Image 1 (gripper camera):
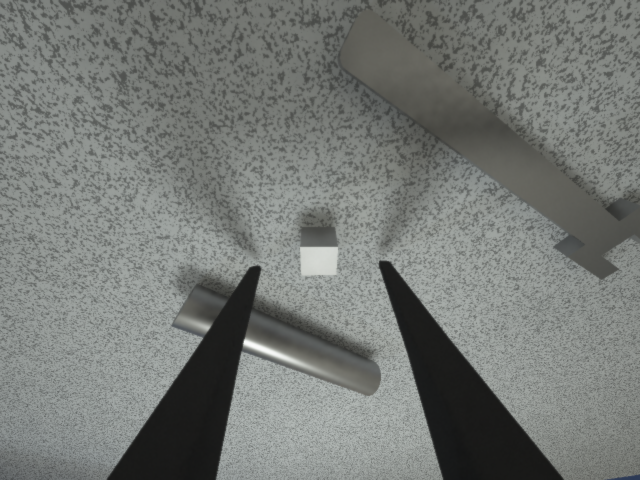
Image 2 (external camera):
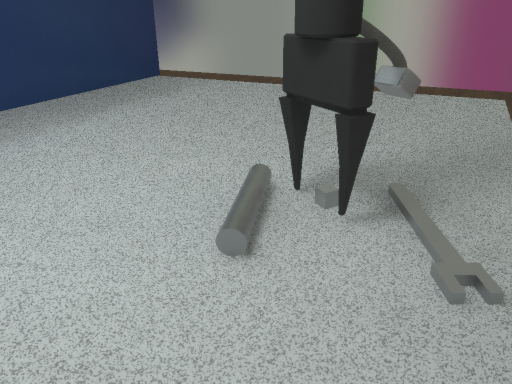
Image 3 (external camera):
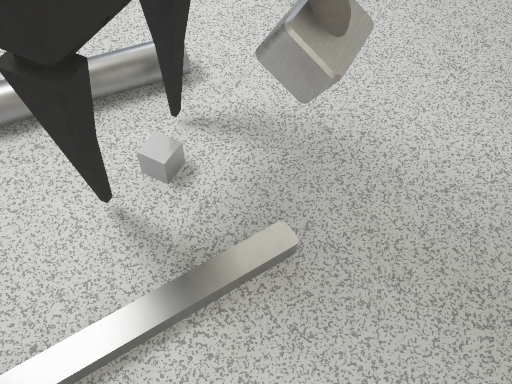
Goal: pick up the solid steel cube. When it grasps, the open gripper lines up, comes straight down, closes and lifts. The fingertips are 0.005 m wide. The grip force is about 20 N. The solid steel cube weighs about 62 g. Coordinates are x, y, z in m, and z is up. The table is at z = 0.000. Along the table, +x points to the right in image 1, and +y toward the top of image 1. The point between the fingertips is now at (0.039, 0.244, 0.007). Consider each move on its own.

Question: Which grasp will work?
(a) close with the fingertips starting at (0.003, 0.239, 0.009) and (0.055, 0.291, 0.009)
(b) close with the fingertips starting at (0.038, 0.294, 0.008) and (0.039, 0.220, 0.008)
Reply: (b)
